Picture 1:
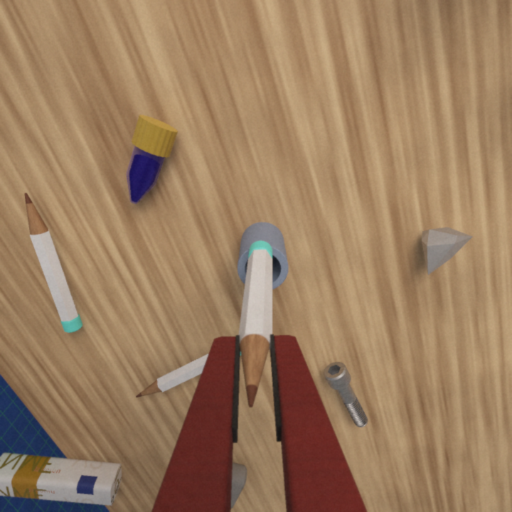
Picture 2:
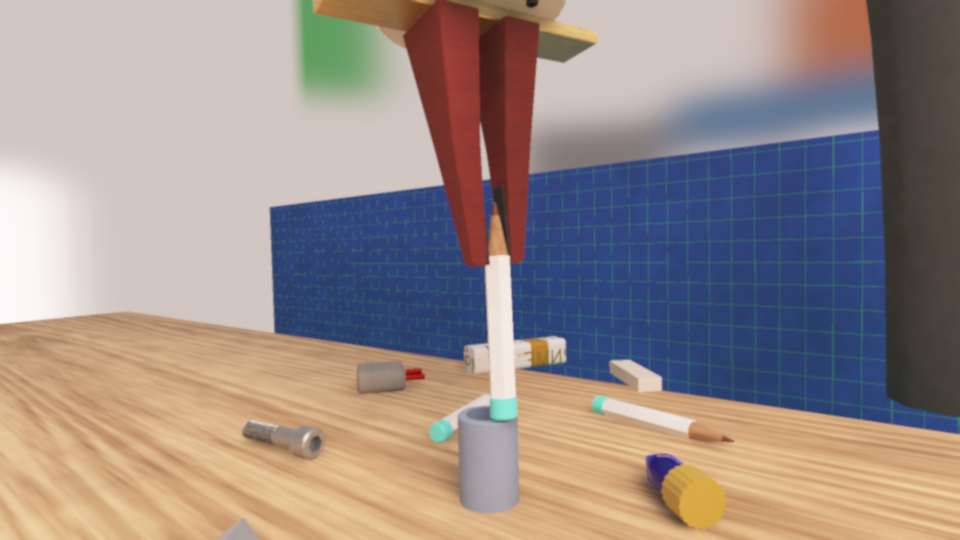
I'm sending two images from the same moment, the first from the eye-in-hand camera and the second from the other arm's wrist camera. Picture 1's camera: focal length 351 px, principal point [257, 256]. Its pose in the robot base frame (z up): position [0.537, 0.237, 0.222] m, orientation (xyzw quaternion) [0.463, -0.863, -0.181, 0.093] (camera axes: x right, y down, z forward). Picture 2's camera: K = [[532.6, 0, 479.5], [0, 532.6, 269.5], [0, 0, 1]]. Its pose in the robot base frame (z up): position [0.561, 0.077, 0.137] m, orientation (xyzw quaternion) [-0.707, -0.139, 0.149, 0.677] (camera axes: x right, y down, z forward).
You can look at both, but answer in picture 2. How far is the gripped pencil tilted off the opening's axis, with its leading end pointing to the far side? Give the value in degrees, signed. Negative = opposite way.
-5
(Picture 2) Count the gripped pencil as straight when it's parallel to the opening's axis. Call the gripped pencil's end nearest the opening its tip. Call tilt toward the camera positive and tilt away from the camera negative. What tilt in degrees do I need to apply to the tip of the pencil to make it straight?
-5°
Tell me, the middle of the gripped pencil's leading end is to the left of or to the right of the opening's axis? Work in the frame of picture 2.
right
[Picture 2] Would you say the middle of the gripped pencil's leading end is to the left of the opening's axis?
no
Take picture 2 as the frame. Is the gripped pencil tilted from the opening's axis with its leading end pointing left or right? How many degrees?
right, 1°
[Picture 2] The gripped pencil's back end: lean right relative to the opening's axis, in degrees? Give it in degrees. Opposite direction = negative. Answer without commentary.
-1
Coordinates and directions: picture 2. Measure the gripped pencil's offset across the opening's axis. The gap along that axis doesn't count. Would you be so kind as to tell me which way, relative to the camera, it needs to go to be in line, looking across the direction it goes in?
Away from the camera
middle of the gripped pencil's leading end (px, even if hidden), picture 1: [260, 250]
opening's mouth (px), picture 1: [262, 269]
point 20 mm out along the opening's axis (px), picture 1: [263, 289]
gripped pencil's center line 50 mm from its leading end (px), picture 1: [256, 316]
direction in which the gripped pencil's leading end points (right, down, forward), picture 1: [0.04, -0.47, 0.88]
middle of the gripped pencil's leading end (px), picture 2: [503, 418]
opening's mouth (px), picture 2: [487, 413]
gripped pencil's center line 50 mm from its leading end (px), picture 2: [498, 292]
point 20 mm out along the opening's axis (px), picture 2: [486, 365]
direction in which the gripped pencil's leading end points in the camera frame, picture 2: [0.04, 1.00, -0.05]
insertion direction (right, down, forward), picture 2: [0.02, 1.00, 0.04]
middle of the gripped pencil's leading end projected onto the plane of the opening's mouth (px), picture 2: [503, 419]
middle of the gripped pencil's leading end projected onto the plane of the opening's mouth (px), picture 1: [260, 249]
